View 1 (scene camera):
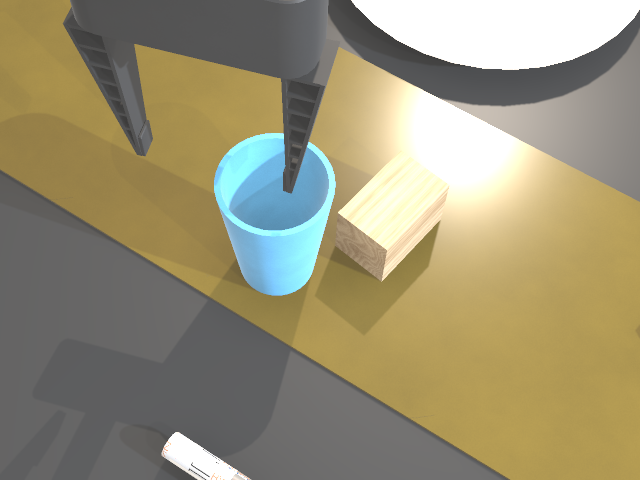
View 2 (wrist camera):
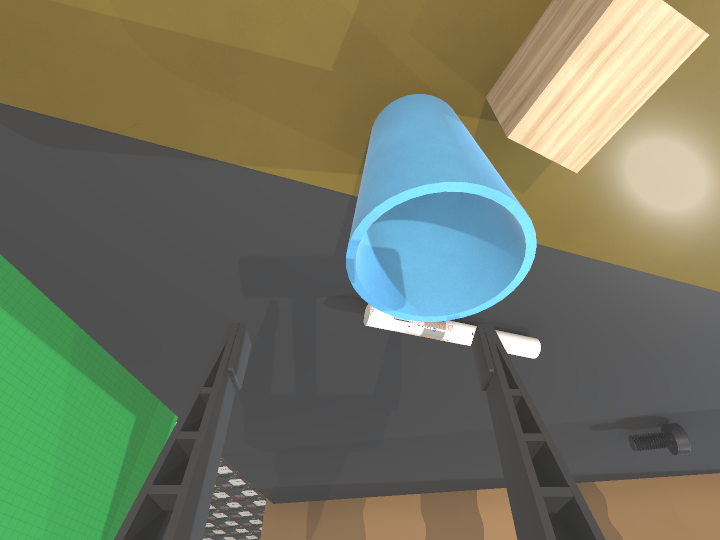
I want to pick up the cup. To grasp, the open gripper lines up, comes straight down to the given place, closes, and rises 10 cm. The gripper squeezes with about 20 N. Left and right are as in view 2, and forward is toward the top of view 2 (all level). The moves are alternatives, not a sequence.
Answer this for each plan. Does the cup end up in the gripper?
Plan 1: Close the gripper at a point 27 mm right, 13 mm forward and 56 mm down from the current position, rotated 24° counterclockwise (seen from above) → Yes
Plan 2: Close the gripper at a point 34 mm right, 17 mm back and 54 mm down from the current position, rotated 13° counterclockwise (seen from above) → No
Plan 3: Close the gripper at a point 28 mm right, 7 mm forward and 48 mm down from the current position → Yes
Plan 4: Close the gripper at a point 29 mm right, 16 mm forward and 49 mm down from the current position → Yes
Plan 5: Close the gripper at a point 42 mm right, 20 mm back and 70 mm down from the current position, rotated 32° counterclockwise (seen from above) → No
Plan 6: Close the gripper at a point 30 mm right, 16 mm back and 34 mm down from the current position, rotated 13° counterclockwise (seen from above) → No
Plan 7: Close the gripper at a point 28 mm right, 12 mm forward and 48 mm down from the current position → Yes
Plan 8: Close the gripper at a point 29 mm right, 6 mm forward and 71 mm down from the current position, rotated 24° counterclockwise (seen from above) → Yes
